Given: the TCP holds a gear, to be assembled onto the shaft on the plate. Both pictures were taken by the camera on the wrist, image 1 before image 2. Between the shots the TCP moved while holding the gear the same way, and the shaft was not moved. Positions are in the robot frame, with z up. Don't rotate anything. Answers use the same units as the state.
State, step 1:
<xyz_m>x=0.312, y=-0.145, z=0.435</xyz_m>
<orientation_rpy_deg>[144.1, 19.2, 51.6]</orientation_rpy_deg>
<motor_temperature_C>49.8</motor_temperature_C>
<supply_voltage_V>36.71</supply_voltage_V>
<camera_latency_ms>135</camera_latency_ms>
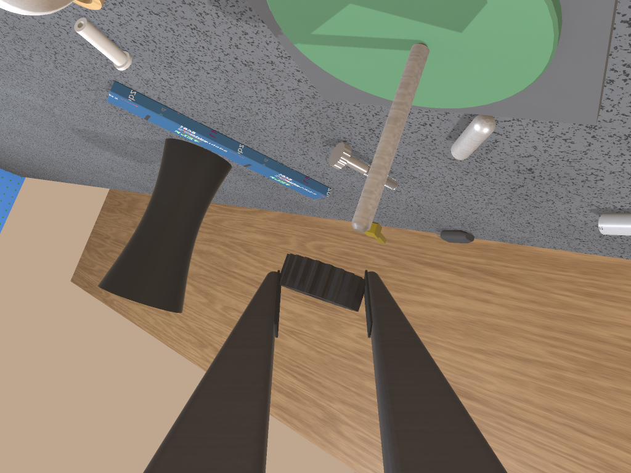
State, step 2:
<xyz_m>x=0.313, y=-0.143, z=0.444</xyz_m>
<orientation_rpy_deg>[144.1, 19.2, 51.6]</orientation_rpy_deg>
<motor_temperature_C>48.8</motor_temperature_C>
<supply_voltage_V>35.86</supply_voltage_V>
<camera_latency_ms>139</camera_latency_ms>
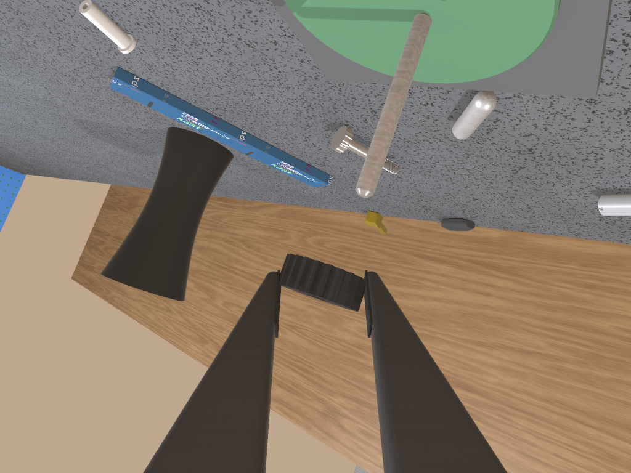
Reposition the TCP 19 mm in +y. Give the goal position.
x=0.313, y=-0.124, z=0.444

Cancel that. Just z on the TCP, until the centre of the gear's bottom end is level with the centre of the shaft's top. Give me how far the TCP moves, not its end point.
x=0.000, y=0.000, z=-0.022
